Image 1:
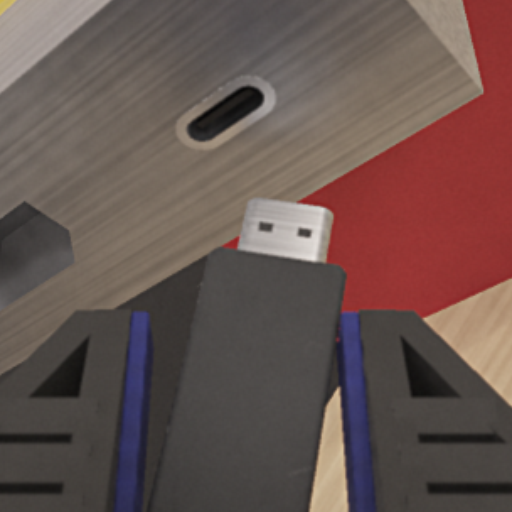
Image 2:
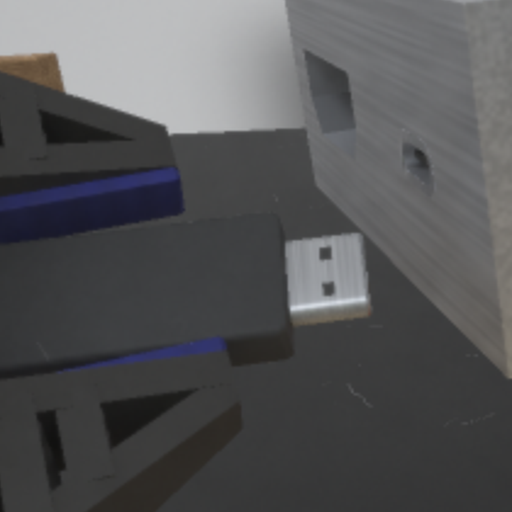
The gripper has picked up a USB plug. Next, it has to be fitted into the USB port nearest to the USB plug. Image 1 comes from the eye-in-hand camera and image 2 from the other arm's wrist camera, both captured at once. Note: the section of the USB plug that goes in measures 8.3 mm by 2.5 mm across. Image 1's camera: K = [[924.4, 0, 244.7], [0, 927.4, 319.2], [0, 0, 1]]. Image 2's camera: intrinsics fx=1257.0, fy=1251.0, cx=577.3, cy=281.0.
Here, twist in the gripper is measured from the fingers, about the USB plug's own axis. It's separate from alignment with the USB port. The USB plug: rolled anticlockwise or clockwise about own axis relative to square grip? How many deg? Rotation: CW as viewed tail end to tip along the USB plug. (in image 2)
Anticlockwise, 1°
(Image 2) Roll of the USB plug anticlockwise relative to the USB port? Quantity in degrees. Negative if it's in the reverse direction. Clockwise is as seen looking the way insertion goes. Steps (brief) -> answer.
Across its tip, its midline runs from (362, 234) to (371, 313)
Matched to the USB port, that would run from (367, 259) to (367, 288)
So it's rolled about 41° clockwise
Answer: -41
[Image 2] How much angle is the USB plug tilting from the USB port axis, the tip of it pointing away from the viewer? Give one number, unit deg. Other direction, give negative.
-13
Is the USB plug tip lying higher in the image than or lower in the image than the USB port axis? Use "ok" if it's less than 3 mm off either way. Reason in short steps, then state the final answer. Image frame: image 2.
Tip at (367, 273), USB port at (416, 162)
Gap along the axis ≈ 5.9 mm
Pushed straight in, it lands at (431, 259)
Its miss has a component of 98.8 px toward the bottom of the picture
Scale that way ≈ 11.27 px/mm
Offset = 98.8 / 11.27 = 8.8 mm
Answer: Lower
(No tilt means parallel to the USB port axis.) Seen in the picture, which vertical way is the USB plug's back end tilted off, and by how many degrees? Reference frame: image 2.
Up, 4°
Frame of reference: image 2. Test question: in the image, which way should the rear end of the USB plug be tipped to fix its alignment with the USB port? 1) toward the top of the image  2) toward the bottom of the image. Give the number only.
2
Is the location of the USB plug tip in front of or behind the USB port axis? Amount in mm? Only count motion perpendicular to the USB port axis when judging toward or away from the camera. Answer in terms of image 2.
Behind, 2.0 mm
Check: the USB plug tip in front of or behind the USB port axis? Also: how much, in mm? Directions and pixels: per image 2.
Behind, 2.0 mm
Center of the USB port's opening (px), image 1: (224, 114)
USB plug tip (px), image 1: (290, 208)
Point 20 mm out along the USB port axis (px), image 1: (221, 280)
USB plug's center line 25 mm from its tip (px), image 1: (241, 454)
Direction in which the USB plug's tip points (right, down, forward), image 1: [0.19, -0.87, 0.46]
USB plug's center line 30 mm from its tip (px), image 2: (13, 319)
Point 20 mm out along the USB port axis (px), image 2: (182, 205)
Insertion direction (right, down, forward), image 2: [0.92, -0.21, 0.34]
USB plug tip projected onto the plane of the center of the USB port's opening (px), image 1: (288, 164)
